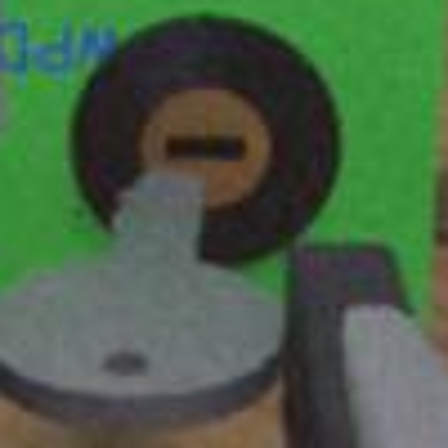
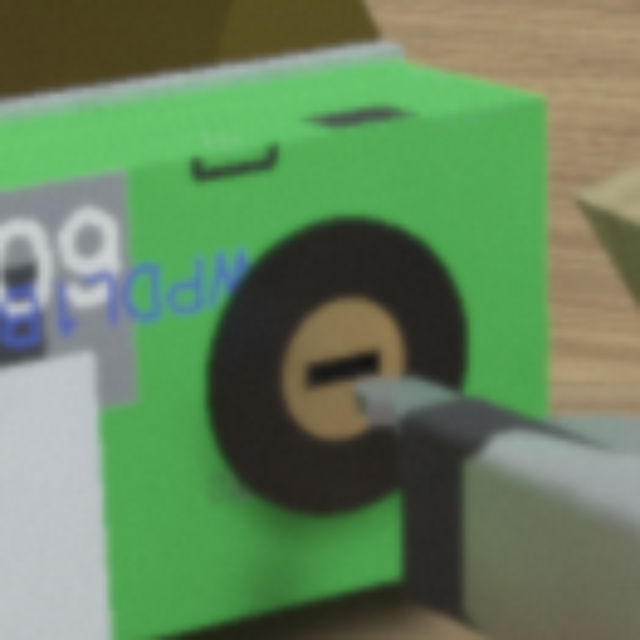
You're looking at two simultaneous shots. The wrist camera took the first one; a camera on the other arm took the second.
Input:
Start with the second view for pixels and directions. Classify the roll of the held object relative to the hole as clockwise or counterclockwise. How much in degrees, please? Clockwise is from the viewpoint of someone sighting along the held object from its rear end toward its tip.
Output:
0°

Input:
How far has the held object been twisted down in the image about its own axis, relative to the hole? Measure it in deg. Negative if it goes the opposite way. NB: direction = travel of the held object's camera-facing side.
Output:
0

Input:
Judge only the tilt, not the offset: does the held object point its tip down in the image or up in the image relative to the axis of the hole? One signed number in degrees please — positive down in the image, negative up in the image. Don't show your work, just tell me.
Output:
0

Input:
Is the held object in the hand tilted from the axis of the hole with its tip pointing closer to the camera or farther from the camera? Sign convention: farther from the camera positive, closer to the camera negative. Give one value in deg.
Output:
+3

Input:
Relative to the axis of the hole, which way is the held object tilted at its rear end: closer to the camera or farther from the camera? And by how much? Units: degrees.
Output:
3° closer

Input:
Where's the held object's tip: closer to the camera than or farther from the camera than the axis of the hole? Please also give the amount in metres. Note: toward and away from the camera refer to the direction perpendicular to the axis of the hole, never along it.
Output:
0.004 m closer
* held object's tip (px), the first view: (164, 178)
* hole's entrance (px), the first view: (205, 148)
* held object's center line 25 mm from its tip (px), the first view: (145, 277)
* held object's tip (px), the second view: (364, 391)
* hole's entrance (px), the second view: (343, 369)
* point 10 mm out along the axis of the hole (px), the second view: (397, 390)
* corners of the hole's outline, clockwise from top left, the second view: (305, 363), (381, 347), (382, 374), (305, 390)
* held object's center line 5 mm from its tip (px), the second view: (390, 401)
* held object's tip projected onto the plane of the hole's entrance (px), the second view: (307, 368)
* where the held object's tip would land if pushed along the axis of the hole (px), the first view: (167, 141)
